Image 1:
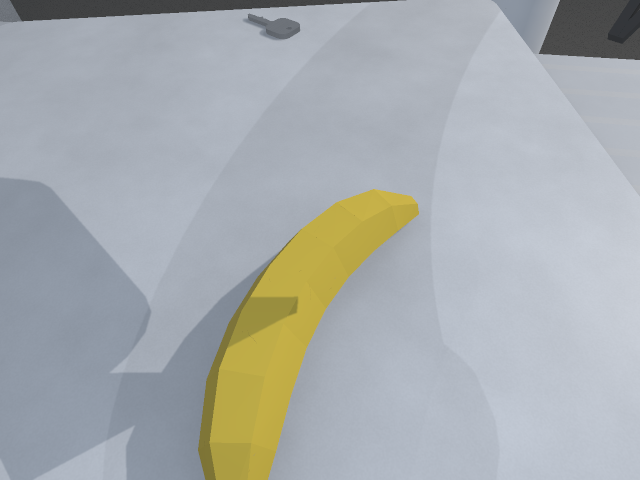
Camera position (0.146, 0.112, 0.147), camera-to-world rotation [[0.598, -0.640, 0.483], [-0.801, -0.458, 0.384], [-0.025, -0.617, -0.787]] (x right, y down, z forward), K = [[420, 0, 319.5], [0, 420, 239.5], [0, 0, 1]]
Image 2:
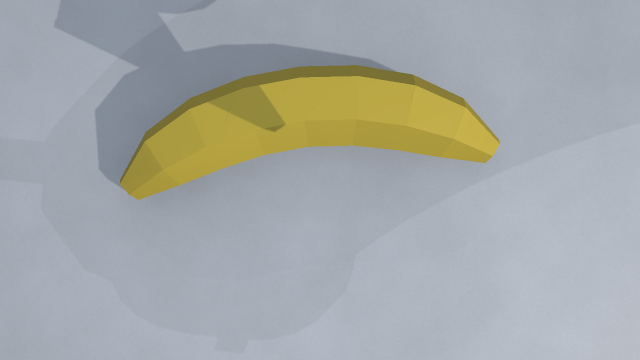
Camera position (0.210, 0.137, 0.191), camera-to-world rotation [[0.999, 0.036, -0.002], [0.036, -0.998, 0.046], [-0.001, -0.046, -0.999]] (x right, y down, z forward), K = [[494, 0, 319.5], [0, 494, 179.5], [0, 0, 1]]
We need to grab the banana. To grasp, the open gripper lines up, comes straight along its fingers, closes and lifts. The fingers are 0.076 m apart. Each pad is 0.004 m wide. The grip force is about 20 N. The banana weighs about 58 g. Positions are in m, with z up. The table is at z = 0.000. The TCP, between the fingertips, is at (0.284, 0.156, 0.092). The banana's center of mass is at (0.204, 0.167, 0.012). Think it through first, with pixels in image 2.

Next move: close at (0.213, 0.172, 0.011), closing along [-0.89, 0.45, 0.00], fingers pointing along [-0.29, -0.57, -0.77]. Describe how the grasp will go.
Open fingertips: (242, 60) and (423, 158)
Their height above the table: 0.011 m
Way in: a finger hits the banana at (445, 127).
Answer: A finger hits the banana on the way in.
